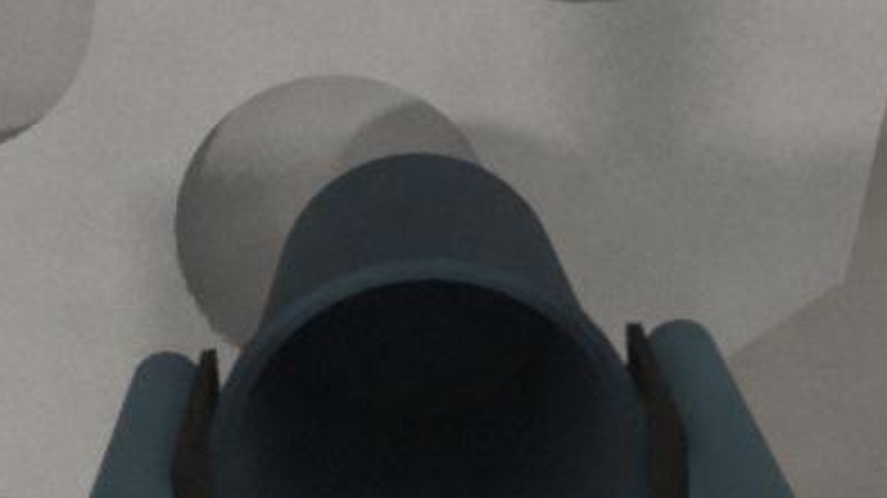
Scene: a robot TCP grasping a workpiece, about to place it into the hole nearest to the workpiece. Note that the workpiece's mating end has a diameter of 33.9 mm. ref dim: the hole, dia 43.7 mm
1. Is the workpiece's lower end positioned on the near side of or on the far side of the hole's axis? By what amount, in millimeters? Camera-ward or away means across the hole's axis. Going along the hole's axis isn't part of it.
Near side, 0.9 mm

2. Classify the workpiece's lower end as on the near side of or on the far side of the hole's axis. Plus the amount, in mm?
Near side, 0.9 mm

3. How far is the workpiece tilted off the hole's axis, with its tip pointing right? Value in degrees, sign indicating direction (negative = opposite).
0

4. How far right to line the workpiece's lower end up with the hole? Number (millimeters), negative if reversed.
-10.4
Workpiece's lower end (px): [417, 289]
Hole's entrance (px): [335, 234]
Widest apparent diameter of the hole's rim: 325 px
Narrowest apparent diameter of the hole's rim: 309 px
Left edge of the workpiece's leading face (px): [276, 288]
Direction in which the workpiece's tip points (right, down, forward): [0.01, -0.26, 0.97]
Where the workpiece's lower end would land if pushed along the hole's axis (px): [413, 228]
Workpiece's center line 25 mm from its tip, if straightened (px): [422, 363]
